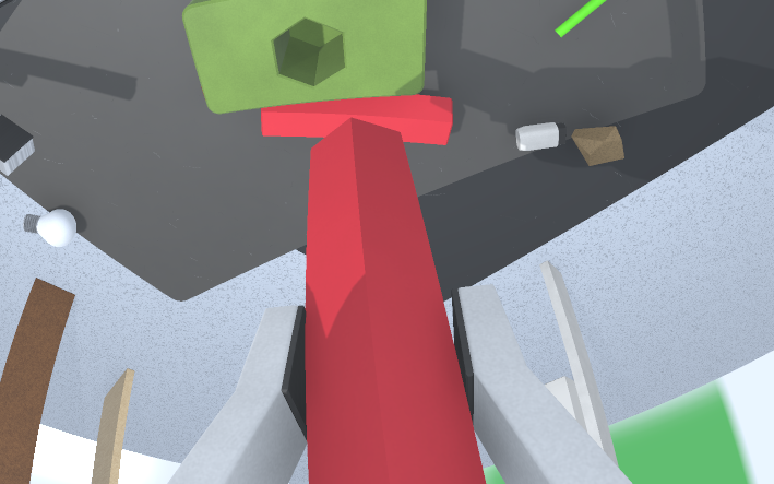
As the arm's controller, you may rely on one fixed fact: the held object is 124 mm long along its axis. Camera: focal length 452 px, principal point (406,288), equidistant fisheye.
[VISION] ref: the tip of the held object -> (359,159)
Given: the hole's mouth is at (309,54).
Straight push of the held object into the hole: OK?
Not yet. Swing the held object's back end 6° away from the viewer, pivoting on its tip. Twist it 6° clockwise, as seen from its back end. Move the held object 24.1 mm to the left and 6.7 mm toward the viewer. Then guide it straight in.
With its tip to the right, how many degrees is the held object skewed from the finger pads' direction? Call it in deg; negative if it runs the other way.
-5
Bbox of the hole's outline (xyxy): [273, 20, 344, 85]
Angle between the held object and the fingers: 11°
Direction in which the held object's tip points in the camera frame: [-0.14, -0.75, 0.65]
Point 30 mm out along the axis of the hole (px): (304,83)
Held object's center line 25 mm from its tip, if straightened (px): (361,206)
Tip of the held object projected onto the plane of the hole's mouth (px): (357,68)
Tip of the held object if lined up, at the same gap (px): (294,142)
